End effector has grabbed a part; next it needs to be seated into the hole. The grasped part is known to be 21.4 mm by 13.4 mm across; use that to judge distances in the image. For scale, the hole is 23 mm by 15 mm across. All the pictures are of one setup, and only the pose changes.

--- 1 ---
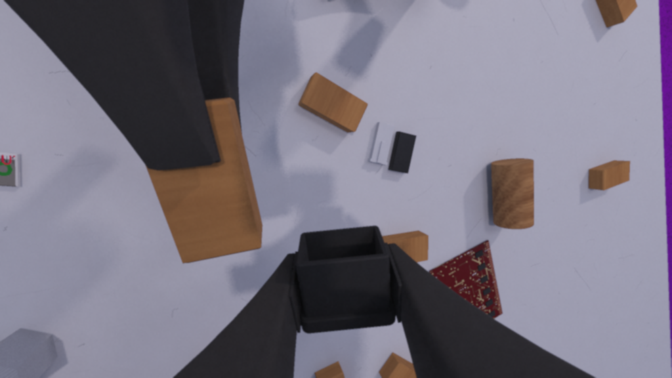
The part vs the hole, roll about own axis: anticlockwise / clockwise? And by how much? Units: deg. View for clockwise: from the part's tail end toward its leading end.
anticlockwise, 10.3°

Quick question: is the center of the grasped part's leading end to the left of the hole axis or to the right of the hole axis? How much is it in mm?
left, 33.3 mm

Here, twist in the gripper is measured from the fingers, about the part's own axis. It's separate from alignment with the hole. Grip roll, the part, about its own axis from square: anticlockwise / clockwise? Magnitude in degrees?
anticlockwise, 10.3°

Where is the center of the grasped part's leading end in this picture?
(227, 244)

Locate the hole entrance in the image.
(340, 243)

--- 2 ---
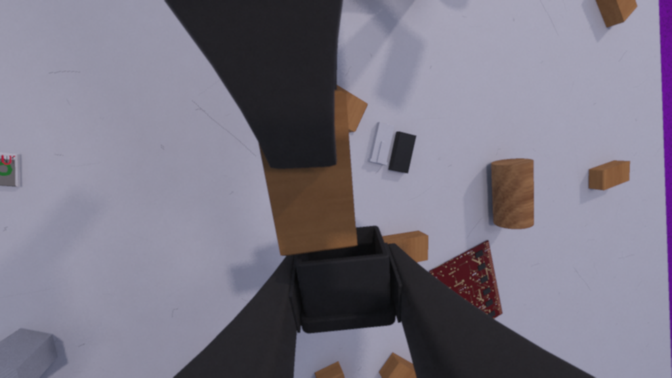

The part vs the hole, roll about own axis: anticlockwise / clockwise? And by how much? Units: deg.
anticlockwise, 4.0°

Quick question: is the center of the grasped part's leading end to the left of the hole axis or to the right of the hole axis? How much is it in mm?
left, 6.6 mm

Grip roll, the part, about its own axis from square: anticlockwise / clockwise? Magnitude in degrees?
anticlockwise, 8.8°

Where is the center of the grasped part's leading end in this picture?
(318, 240)

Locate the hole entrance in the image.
(340, 243)

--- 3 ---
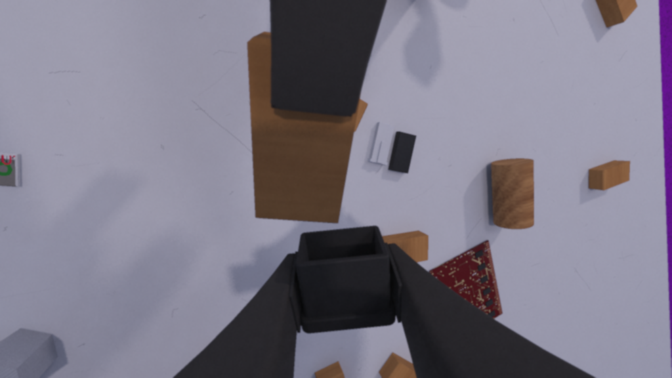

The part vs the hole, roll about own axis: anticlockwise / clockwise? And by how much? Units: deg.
anticlockwise, 0.8°

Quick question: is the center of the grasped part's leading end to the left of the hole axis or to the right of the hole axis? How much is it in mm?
left, 10.8 mm

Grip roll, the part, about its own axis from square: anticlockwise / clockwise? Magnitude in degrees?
clockwise, 6.3°

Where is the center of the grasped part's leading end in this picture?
(298, 207)

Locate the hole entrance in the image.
(340, 243)

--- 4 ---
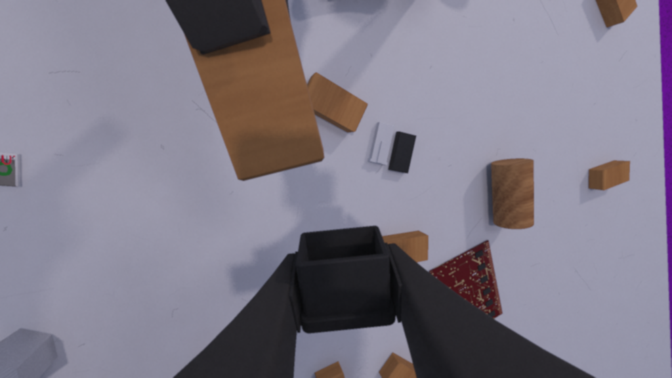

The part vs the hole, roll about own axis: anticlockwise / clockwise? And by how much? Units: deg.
anticlockwise, 2.1°

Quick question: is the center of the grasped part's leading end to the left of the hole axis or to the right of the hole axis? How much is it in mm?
left, 12.6 mm

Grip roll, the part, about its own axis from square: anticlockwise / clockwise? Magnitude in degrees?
anticlockwise, 10.4°

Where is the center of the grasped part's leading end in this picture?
(285, 166)

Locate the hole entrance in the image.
(340, 243)

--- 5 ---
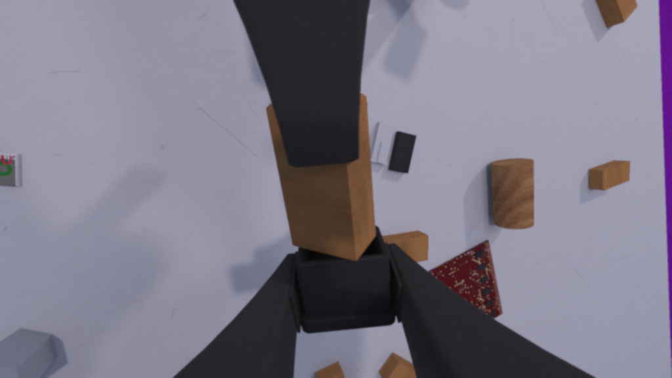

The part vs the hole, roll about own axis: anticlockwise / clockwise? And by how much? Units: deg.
clockwise, 32.0°

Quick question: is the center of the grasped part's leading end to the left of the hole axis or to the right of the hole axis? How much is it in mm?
left, 1.9 mm

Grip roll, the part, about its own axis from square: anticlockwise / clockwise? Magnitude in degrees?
clockwise, 32.0°

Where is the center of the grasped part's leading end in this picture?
(334, 242)

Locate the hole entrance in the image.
(340, 243)

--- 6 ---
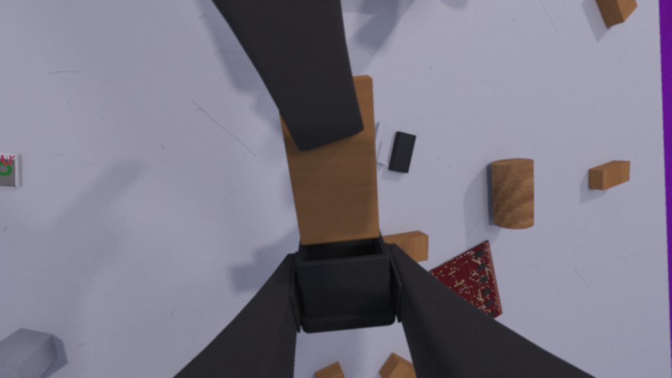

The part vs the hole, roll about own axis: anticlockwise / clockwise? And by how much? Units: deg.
0.0°

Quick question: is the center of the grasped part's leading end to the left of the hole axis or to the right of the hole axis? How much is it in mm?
0.0 mm

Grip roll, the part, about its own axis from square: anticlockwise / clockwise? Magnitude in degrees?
anticlockwise, 0.1°

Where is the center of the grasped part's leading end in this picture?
(339, 230)

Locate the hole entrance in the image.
(340, 243)
